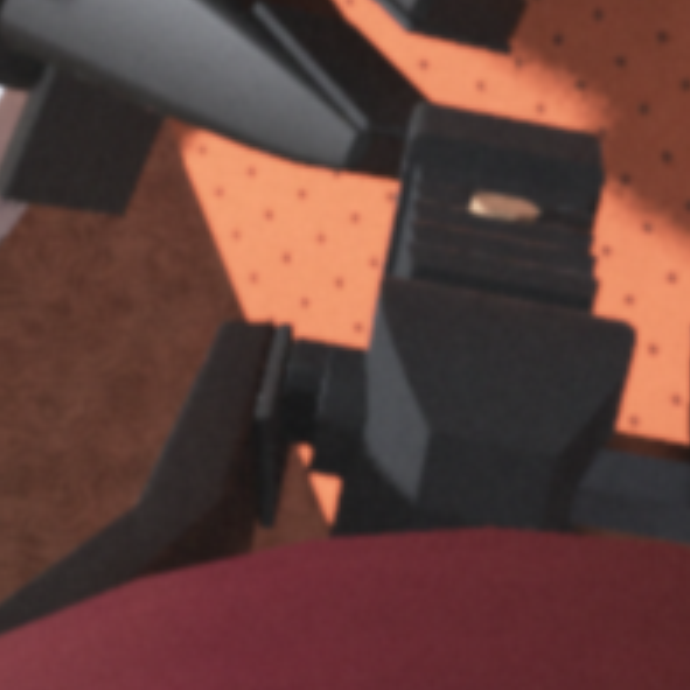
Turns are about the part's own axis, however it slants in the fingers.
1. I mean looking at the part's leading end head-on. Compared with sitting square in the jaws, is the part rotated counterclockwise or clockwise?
counterclockwise
